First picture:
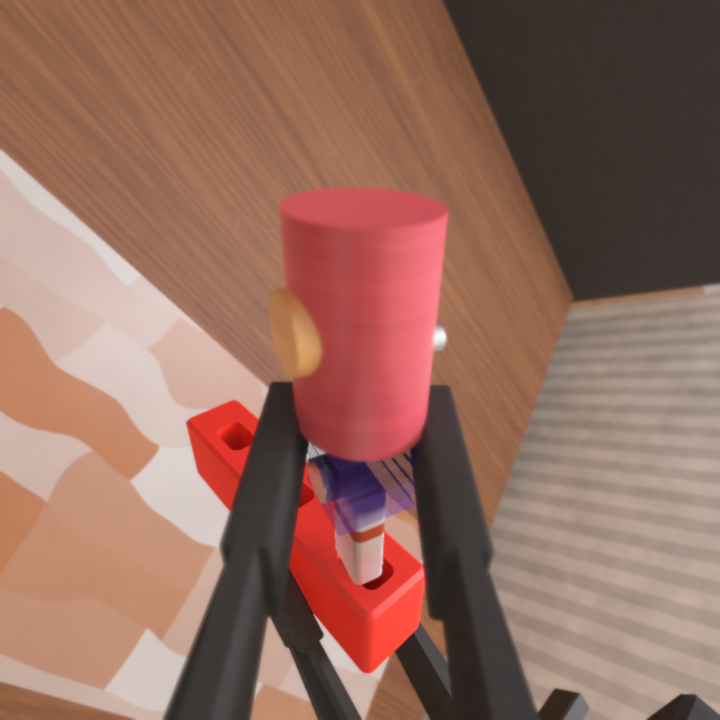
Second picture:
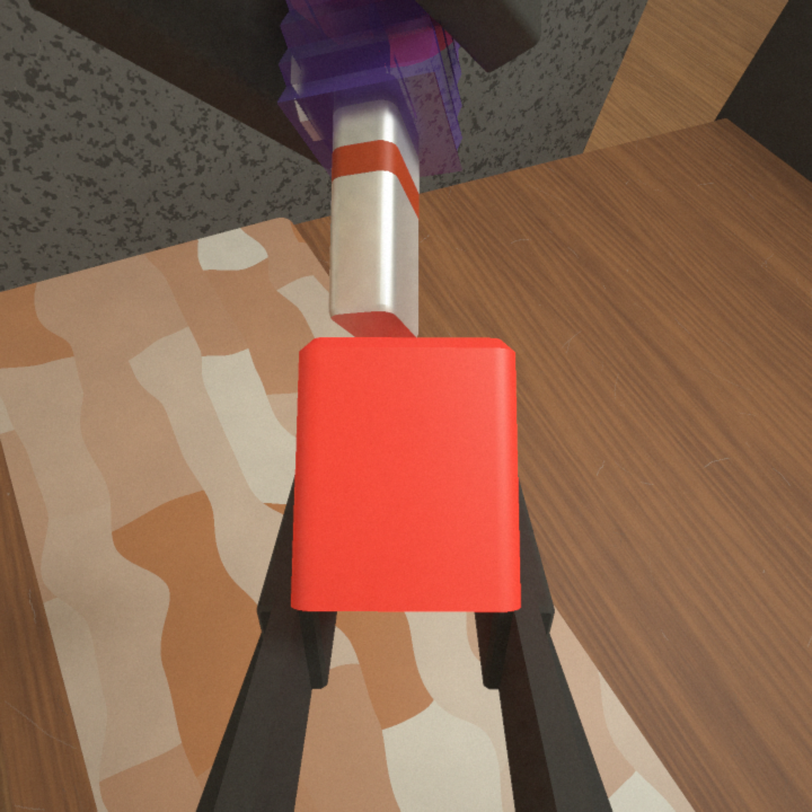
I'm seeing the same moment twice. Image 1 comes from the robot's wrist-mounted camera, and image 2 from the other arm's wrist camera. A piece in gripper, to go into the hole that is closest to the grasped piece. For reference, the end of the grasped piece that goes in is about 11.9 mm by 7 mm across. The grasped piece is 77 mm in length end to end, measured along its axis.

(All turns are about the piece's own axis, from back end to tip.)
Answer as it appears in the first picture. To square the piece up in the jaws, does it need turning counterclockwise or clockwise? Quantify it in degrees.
27° clockwise

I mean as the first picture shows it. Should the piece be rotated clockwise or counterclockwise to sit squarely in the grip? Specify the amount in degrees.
27° clockwise

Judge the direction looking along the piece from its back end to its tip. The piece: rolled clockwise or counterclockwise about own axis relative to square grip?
counterclockwise

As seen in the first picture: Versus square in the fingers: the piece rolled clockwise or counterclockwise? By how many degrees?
27° counterclockwise
